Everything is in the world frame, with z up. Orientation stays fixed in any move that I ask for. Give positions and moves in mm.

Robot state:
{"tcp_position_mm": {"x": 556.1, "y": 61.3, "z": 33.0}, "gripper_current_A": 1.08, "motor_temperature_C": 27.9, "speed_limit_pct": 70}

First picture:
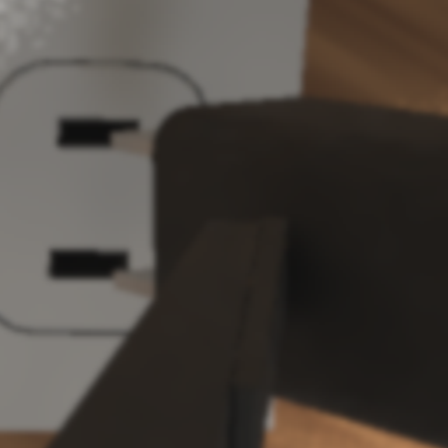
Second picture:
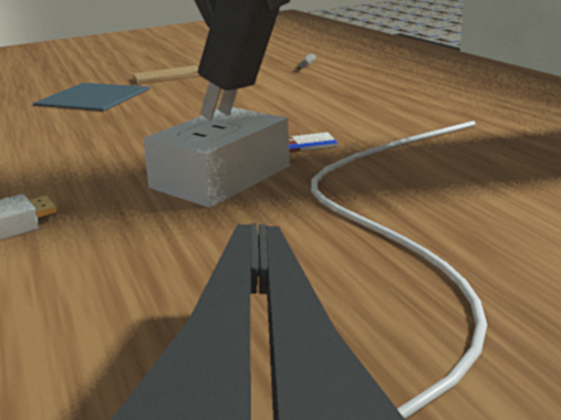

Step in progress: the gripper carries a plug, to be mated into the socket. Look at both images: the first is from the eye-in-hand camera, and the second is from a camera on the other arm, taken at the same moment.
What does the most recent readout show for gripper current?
1.08 A
